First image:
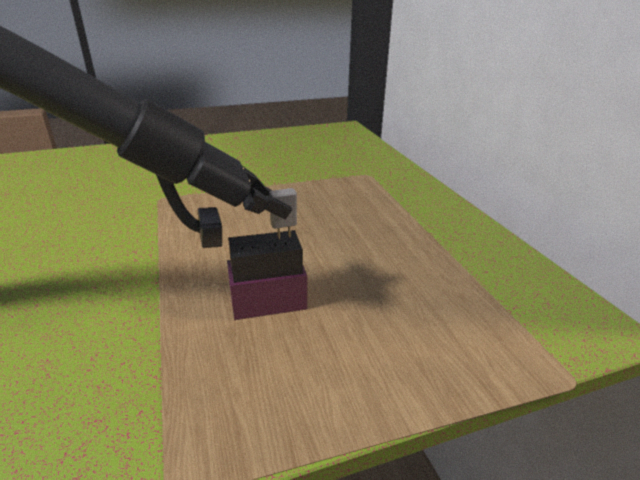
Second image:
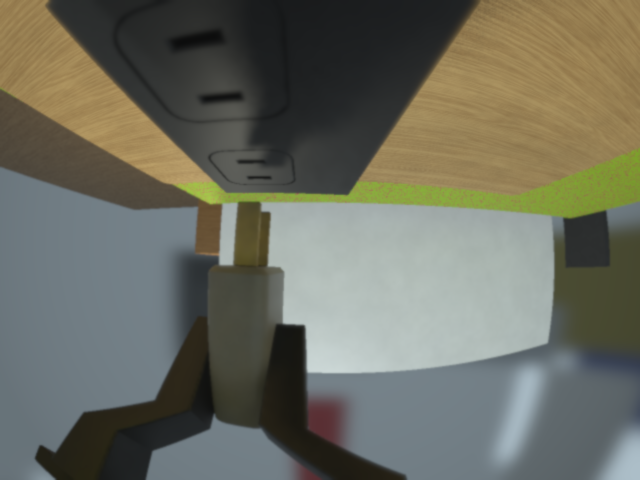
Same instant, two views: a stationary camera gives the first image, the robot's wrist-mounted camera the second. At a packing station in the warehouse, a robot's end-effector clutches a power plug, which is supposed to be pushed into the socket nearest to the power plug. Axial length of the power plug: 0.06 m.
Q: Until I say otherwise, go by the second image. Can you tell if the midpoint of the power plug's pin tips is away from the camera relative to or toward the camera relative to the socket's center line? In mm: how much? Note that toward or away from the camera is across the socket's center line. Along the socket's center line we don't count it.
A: away, 4.7 mm
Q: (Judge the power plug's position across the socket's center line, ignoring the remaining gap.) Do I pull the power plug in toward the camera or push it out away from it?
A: Pull it in toward the camera, 4.7 mm.
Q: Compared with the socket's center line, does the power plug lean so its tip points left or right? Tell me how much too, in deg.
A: right, 1°
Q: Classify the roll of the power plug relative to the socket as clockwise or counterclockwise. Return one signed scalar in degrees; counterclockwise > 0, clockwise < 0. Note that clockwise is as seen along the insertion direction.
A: 4
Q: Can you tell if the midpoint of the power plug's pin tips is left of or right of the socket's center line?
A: right
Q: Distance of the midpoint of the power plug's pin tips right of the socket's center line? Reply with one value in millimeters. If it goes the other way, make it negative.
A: 0.9
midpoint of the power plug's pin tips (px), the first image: (284, 236)
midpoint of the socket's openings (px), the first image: (280, 244)
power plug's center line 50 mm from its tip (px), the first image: (283, 199)
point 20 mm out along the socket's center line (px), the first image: (279, 229)
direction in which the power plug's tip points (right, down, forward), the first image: [-0.02, 0.83, 0.55]
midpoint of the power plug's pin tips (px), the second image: (255, 207)
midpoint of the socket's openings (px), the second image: (255, 170)
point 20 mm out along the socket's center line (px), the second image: (250, 242)
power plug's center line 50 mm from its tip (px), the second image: (251, 375)
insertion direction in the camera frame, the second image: [0.02, -1.00, 0.09]
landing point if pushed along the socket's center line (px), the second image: (258, 176)
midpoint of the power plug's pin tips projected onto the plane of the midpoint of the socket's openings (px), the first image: (284, 243)
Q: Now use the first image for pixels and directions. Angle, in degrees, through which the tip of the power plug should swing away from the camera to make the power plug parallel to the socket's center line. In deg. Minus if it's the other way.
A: -1
